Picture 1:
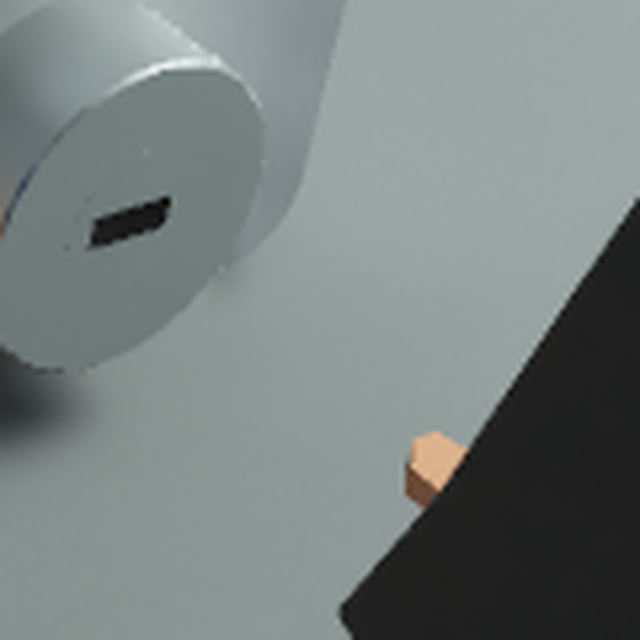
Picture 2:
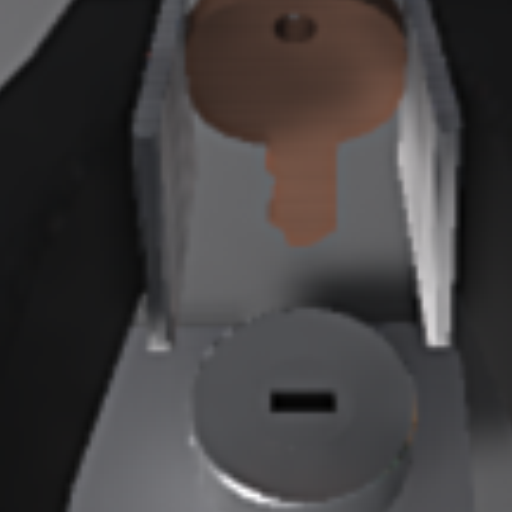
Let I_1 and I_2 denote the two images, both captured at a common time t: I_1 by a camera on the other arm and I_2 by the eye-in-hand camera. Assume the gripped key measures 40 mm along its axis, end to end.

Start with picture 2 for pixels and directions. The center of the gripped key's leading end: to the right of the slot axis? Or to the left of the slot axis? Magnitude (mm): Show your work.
Tip at x=299, y=236, slot at x=302, y=402
Gap along the axis ≈ 39.8 mm
Pushed straight in, it lands at x=302, y=404
Its miss has a component of 0.1 px left
Scale that way ≈ 7.29 px/mm
Offset = 0.1 / 7.29 = 0.0 mm
Final answer: 0.0 mm
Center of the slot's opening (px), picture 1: x=129, y=222
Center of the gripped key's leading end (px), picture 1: x=421, y=448
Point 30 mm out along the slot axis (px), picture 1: x=344, y=392
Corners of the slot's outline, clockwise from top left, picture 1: x=94, y=219, x=171, y=194, x=164, y=226, x=87, y=251
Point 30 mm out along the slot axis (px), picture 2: x=300, y=281
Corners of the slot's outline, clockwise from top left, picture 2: x=269, y=392, x=335, y=390, x=335, y=412, x=270, y=413
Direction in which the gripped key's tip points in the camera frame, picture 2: [0.04, 0.66, 0.75]
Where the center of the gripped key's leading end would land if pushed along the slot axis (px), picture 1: x=130, y=219
